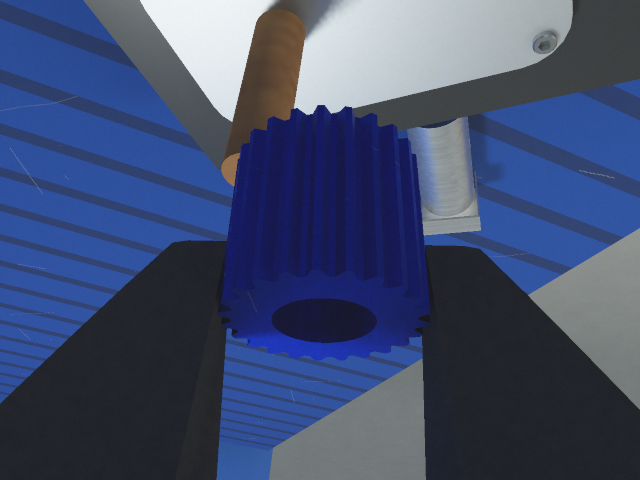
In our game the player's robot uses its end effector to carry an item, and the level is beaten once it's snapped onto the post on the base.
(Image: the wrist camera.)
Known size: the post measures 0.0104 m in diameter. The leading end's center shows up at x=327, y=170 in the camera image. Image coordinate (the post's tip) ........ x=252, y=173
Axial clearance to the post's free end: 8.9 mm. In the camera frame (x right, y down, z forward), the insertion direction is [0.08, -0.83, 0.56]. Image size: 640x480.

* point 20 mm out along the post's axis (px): x=231, y=276

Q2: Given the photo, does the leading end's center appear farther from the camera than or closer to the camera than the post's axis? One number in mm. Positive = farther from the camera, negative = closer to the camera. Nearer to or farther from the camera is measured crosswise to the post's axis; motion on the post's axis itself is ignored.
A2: -14.1

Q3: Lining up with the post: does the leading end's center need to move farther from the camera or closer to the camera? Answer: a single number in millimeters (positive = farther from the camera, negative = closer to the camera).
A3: 14.1
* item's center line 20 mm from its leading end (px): x=324, y=298

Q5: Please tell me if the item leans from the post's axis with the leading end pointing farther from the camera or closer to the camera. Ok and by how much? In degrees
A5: closer, 0.6 deg

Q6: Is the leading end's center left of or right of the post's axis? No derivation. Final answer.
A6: right

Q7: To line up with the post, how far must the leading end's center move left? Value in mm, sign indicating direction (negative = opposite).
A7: 11.2
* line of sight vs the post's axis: 50.7 deg
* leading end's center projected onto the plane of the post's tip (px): x=331, y=125
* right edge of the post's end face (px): x=282, y=178
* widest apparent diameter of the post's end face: 62 px
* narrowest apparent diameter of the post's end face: 39 px
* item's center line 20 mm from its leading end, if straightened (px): x=314, y=296

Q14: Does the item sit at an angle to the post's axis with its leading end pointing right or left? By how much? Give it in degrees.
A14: left, 3.7 deg

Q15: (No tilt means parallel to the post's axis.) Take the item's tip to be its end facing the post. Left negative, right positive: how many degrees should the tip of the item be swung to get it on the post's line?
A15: 3.7°
